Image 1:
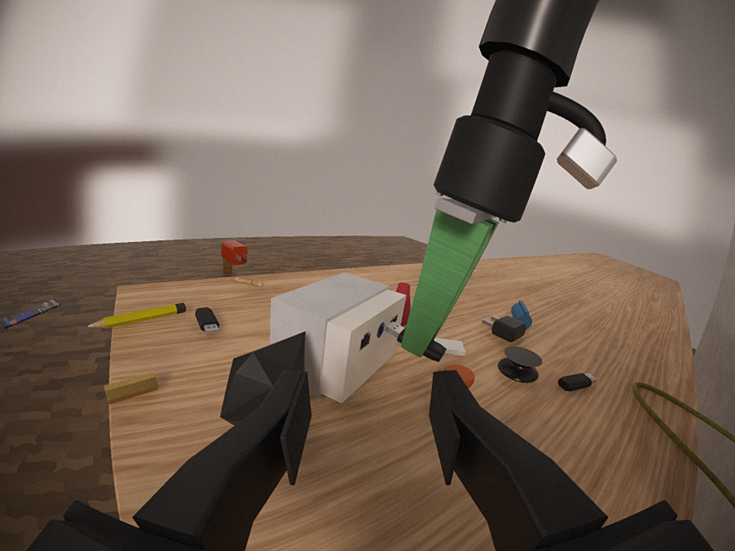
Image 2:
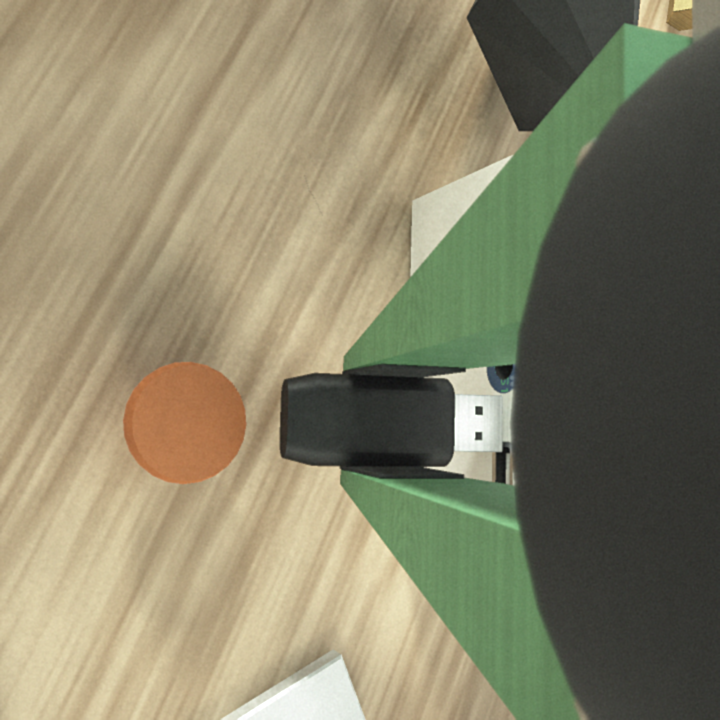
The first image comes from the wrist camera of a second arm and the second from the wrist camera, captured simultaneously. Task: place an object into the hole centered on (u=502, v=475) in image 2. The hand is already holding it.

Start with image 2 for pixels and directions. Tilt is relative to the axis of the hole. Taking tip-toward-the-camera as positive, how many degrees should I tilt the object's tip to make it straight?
-11 degrees
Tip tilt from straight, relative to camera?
11° toward the camera.
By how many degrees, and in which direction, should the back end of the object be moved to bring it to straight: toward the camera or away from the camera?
11°, toward the camera
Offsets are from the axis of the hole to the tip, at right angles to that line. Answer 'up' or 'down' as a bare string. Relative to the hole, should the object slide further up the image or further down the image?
down
